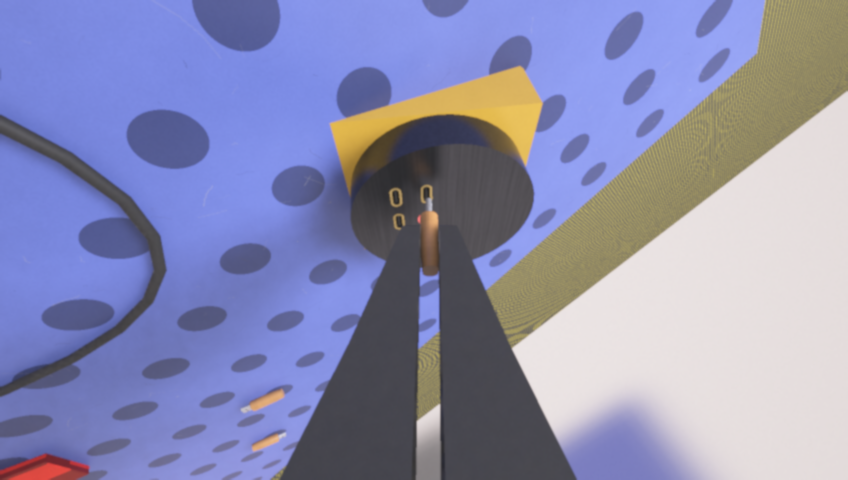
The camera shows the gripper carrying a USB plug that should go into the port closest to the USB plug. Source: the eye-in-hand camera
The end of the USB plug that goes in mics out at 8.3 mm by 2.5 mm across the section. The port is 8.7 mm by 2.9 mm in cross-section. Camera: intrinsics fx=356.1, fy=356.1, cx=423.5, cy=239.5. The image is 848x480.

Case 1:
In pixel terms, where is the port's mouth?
(426, 194)
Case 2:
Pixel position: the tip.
(428, 204)
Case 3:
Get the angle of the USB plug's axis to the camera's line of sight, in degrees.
53
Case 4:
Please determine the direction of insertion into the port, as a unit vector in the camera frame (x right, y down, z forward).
[-0.12, -0.79, 0.60]
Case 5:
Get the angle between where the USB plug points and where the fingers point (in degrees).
8
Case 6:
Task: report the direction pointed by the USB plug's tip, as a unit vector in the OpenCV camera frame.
[-0.02, -0.85, 0.52]
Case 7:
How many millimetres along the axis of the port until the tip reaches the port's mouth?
2.8 mm
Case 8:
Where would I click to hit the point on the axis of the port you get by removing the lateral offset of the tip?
(427, 199)
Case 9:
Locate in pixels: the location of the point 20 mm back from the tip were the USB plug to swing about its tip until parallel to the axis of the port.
(435, 243)
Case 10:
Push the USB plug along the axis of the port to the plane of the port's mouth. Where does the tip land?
(427, 198)
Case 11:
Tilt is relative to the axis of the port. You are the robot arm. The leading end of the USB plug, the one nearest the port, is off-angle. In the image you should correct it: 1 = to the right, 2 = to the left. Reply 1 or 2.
2
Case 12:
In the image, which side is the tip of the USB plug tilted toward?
Right
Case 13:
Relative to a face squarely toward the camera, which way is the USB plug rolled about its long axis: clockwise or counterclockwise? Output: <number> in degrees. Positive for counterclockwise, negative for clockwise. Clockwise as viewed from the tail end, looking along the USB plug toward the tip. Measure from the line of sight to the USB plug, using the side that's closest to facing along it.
-2
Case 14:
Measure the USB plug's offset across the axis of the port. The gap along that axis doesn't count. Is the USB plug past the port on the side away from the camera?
Yes
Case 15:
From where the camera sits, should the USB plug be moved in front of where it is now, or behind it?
in front
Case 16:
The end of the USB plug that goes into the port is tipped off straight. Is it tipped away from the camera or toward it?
toward
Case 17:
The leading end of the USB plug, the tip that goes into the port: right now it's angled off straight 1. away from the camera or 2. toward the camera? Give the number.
2
